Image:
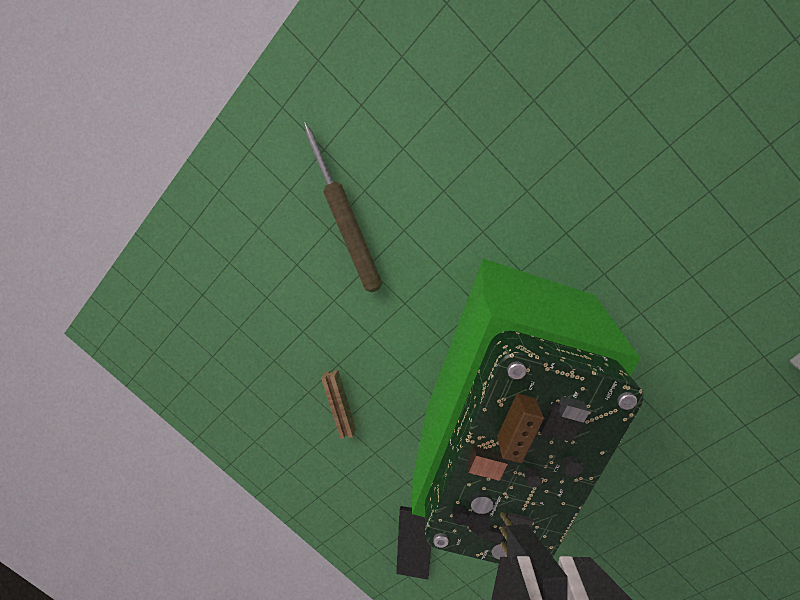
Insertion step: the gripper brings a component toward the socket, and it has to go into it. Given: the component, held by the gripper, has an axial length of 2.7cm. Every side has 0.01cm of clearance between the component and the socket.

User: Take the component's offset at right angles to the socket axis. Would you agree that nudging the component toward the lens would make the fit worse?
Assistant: No
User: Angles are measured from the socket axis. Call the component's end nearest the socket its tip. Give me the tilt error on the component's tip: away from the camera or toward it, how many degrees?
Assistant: Away from the camera, 17°
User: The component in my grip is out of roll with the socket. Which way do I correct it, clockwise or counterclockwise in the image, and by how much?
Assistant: Clockwise, by 16°.
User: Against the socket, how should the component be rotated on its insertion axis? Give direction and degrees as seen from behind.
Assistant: Clockwise 16°
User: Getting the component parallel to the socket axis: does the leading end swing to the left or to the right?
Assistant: right
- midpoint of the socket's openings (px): [523, 439]
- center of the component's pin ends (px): [503, 537]
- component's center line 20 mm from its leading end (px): [539, 594]
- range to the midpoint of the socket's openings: 13.8 cm
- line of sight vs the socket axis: 40°
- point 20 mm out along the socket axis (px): [541, 494]
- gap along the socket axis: 26.5 mm
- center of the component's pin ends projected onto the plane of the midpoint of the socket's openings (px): [486, 458]
